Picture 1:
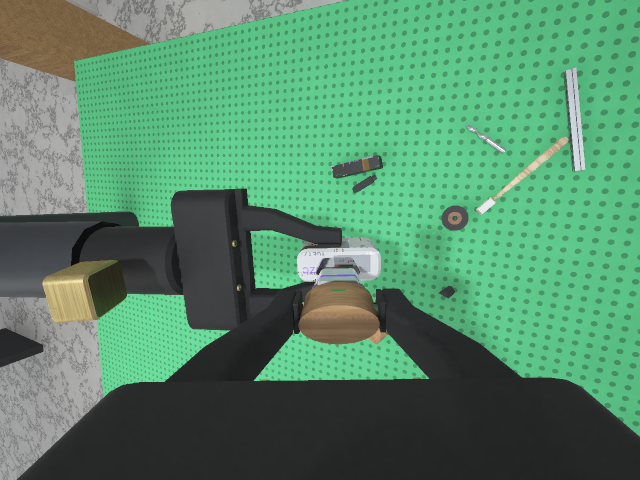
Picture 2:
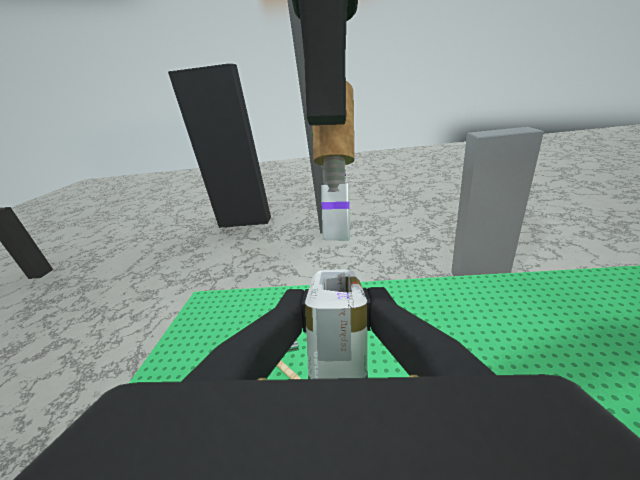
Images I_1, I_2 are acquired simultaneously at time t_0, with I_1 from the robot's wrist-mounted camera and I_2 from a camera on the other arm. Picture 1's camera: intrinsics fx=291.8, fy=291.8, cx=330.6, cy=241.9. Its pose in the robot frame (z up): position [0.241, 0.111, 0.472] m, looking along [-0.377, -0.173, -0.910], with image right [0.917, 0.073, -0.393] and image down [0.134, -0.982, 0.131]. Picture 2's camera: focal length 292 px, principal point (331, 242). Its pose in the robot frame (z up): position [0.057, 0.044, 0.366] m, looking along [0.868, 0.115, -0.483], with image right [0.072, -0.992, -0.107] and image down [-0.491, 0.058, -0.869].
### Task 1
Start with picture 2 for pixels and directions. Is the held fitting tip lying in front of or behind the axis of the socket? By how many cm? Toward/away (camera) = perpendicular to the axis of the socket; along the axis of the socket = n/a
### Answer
0.0 cm
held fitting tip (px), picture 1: (338, 276)
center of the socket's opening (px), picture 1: (337, 266)
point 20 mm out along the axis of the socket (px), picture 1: (338, 275)
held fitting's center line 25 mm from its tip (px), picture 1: (338, 291)
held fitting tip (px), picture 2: (336, 237)
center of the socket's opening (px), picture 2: (337, 282)
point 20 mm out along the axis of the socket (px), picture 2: (336, 241)
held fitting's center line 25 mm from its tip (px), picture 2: (334, 183)
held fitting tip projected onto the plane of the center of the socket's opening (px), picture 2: (337, 282)
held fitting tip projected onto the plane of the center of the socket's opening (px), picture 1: (337, 266)
